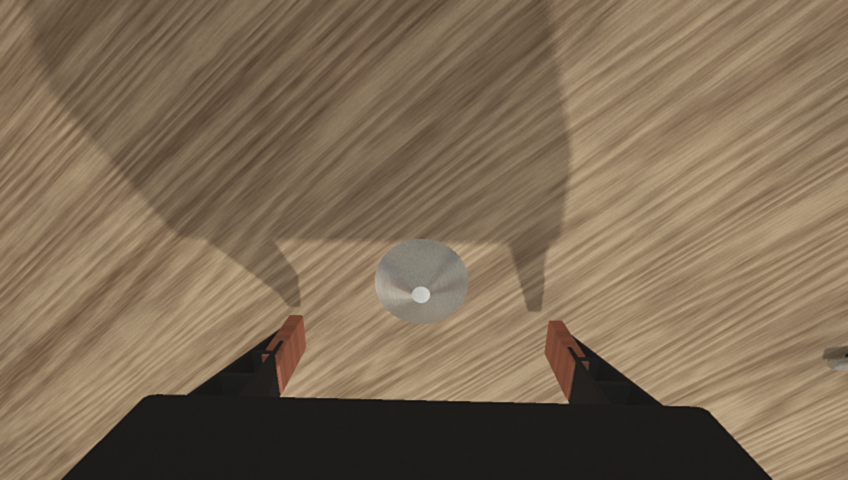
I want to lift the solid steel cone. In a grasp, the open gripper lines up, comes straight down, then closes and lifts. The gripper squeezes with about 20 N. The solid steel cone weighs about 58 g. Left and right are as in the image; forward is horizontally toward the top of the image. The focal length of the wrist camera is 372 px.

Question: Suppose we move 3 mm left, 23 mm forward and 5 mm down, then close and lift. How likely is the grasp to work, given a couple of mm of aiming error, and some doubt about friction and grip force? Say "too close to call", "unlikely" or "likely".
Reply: unlikely

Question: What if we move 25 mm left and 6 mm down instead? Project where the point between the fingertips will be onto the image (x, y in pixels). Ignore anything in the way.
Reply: [371, 327]

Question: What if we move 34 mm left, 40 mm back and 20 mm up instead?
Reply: [345, 441]
